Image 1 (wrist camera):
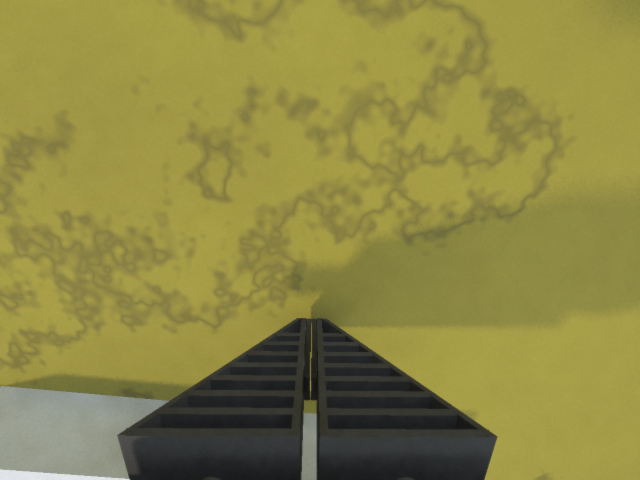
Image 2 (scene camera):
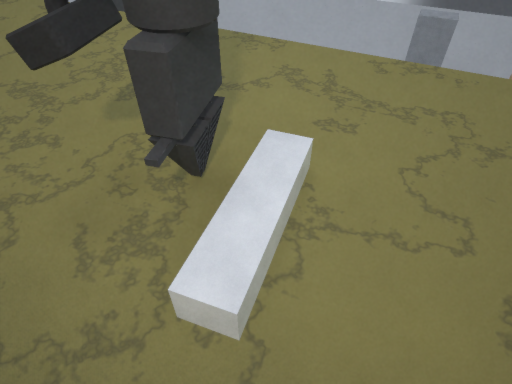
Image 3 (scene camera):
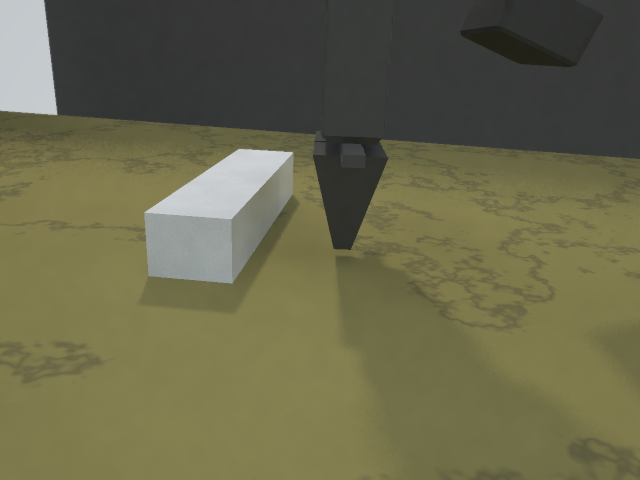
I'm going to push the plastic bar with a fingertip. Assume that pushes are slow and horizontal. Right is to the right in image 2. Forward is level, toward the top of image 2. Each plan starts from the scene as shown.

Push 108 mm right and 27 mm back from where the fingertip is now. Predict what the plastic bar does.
It slides, and turns clockwise by about 45° (seen from above).

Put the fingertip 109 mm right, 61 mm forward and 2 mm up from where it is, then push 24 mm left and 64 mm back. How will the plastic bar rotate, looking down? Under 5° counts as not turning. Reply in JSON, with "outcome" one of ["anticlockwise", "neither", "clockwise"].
{"outcome": "neither"}

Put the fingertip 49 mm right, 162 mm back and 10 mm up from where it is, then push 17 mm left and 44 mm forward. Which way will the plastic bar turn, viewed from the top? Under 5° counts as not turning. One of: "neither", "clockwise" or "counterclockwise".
clockwise

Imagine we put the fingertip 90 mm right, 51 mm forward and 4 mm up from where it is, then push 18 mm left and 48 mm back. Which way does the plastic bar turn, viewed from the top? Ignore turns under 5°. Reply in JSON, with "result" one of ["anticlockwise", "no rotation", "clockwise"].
{"result": "no rotation"}

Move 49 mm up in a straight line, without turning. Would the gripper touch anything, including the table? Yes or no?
No

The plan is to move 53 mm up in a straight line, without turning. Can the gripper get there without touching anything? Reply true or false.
true

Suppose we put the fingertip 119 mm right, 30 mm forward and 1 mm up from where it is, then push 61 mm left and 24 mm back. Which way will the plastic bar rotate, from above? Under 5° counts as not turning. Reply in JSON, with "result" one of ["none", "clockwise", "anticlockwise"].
{"result": "anticlockwise"}

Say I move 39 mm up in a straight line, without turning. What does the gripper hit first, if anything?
Nothing

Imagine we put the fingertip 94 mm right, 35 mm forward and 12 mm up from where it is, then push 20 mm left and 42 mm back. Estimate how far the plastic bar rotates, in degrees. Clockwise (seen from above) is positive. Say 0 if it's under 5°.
0

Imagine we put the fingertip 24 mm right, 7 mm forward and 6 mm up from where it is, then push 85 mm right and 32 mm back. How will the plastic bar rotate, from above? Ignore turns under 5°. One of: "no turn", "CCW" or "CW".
CW

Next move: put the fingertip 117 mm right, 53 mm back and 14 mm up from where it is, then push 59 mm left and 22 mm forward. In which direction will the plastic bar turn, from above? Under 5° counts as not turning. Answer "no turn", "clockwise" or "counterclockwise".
counterclockwise

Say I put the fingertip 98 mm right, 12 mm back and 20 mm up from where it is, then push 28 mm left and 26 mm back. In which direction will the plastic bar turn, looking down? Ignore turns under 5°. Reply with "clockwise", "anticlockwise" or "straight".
anticlockwise

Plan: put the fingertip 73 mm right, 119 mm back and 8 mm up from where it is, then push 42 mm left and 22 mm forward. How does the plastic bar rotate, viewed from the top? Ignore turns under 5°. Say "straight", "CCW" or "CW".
CW
